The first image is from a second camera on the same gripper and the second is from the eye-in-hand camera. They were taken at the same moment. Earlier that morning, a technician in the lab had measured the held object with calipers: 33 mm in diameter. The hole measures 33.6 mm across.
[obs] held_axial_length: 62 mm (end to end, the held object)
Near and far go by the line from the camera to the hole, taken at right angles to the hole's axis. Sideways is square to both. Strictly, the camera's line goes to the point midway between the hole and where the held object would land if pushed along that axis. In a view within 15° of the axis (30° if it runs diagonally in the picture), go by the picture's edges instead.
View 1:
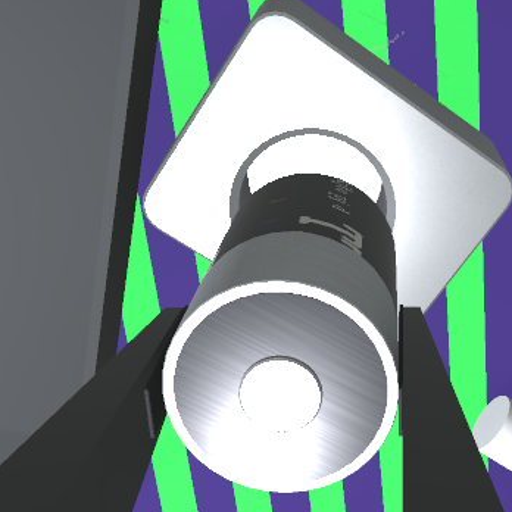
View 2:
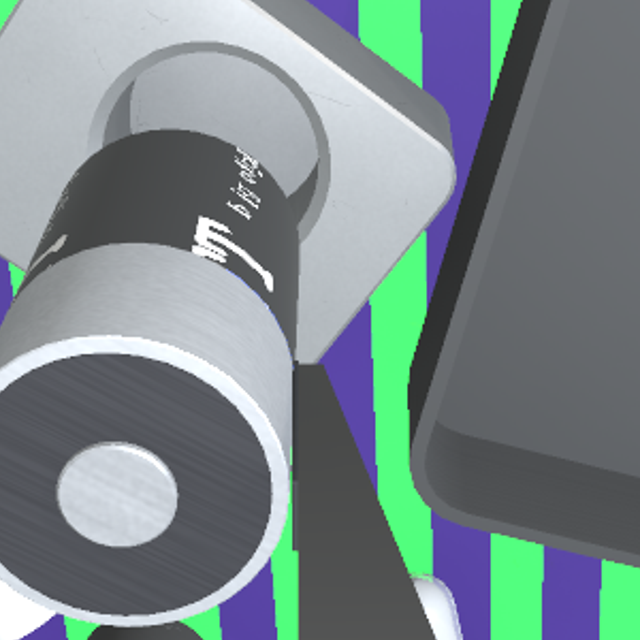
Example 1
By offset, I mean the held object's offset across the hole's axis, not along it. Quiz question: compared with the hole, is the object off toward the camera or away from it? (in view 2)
Away from it
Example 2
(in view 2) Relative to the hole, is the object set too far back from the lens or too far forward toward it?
Too far back from the lens, 1.9 mm.
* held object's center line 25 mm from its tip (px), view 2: (156, 329)
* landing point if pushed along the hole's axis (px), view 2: (205, 177)
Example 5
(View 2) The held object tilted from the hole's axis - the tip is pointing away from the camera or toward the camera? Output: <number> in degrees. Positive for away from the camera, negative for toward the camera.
-2
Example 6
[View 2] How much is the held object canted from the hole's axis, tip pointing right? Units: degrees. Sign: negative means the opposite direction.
-4
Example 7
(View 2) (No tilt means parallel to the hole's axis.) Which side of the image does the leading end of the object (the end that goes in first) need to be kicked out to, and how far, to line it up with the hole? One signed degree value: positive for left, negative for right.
-4°
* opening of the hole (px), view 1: (313, 210)
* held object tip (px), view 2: (176, 248)
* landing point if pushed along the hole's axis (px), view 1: (314, 202)
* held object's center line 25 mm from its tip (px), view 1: (301, 300)
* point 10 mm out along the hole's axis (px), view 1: (312, 225)
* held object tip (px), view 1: (311, 255)
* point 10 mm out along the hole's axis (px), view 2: (200, 184)
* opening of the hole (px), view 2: (208, 165)
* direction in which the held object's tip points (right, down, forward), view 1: [-0.03, -0.40, 0.92]
